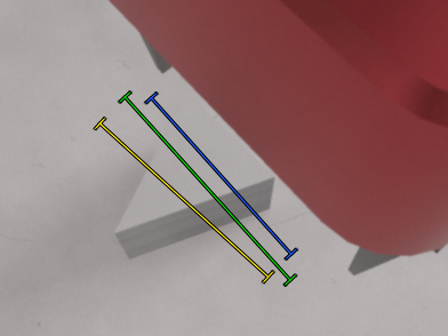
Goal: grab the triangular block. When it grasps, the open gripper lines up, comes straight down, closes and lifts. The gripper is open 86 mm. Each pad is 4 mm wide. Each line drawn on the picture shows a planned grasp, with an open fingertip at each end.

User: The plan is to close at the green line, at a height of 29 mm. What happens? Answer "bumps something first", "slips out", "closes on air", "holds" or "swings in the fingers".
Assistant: holds
